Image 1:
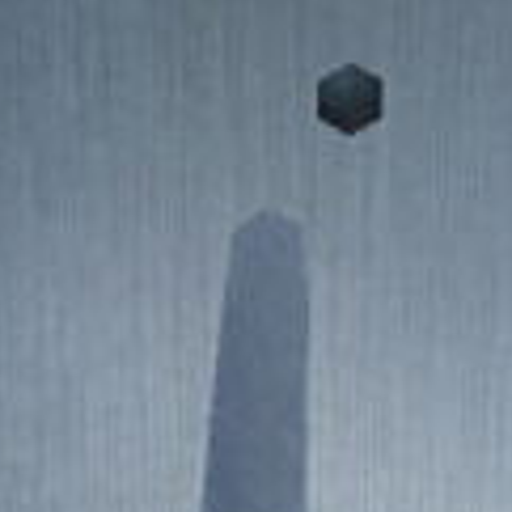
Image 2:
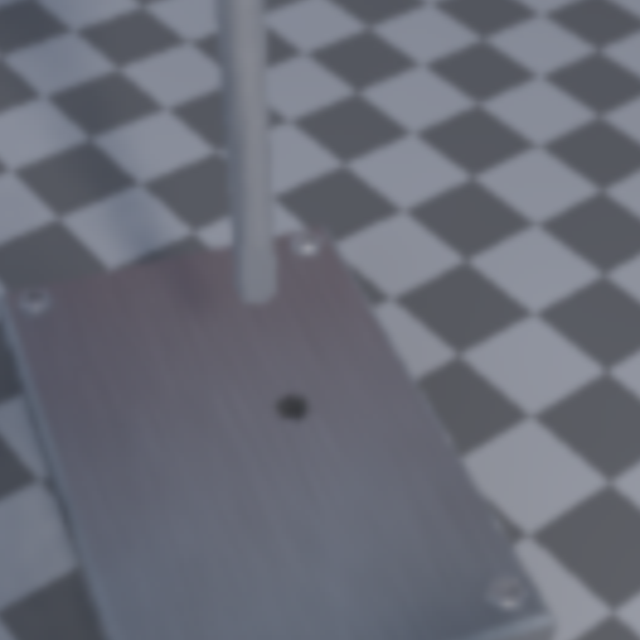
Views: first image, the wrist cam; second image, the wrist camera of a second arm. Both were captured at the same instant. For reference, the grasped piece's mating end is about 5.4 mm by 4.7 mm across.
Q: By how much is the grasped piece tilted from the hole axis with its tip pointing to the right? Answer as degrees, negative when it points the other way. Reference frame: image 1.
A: +2
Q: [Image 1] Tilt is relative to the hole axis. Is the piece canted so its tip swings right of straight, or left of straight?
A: Right
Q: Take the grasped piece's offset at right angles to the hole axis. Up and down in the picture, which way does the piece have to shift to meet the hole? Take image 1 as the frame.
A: Up
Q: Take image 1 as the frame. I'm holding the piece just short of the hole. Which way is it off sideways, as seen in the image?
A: Left.
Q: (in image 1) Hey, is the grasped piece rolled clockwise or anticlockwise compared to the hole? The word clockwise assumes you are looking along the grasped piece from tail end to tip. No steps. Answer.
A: Anticlockwise
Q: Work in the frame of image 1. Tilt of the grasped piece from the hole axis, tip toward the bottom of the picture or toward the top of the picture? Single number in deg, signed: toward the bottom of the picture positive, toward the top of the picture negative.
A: +1
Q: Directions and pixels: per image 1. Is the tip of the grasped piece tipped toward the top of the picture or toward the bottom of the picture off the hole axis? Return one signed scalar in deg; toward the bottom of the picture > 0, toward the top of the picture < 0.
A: +1
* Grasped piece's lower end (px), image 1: (268,246)
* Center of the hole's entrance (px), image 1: (350,99)
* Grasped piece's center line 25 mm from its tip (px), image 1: (262,360)
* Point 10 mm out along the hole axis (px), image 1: (357,132)
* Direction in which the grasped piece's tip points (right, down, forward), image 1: [0.06, -0.45, 0.89]
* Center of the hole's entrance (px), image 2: (293,407)
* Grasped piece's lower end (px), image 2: (256,293)
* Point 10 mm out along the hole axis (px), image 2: (294,360)
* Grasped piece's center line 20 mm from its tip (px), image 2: (249,173)
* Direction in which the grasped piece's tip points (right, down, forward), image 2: [0.00, 0.68, 0.74]
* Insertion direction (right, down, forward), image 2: [-0.04, 0.68, 0.74]
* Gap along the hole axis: 28.0 mm
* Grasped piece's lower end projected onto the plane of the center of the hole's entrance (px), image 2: (257,432)
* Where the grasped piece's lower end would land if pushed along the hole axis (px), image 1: (260,142)
